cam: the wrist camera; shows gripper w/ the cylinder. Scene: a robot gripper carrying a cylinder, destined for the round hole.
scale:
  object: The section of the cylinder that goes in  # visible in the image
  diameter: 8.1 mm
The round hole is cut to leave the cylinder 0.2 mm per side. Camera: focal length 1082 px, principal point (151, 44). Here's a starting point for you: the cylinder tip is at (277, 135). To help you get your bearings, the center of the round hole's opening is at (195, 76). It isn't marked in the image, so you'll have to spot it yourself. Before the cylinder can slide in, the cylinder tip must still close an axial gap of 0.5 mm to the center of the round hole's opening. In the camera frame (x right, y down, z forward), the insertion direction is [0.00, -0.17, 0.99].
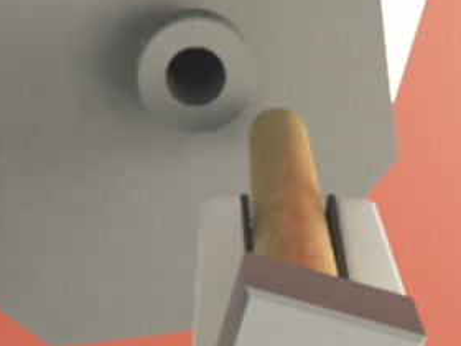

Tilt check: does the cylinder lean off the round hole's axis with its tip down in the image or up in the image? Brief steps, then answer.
Tip at (277, 135)
50 mm back along its center line: (296, 289)
If it were straight, that would be at (338, 270)
The difference has a component of 19.8 px down in the image
At about 10.06 px/mm, that's 19.8 / 10.06 = 2.0 mm
Its rear end leans asin(2.0 / 50) = 2° that way, so its tip points up in the image
Answer: Up
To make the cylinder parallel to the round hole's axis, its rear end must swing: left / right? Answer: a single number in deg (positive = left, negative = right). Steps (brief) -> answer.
Tip at (277, 135)
50 mm back along its center line: (296, 289)
If it were straight, that would be at (338, 270)
The difference has a component of 41.3 px left
At about 10.6 px/mm, that's 41.3 / 10.6 = 3.9 mm
Its rear end leans asin(3.9 / 50) = 4° that way, so its tip points right
Answer: -4
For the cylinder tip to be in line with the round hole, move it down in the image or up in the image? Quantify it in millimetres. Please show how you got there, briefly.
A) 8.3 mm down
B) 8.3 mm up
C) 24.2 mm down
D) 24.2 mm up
Tip at (277, 135), round hole at (195, 76)
Gap along the axis ≈ 0.5 mm
Pushed straight in, it lands at (277, 134)
Its miss has a component of 58.0 px down in the image
Scale that way ≈ 7.0 px/mm
Offset = 58.0 / 7.0 = 8.3 mm
Answer: B
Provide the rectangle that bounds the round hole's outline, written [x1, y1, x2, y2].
[165, 46, 225, 106]
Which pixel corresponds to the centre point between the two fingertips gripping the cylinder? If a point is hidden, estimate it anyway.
(285, 208)
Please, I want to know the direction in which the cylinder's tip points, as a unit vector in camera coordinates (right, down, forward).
[0.08, -0.21, 0.97]
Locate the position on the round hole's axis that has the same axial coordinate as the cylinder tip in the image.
(195, 77)
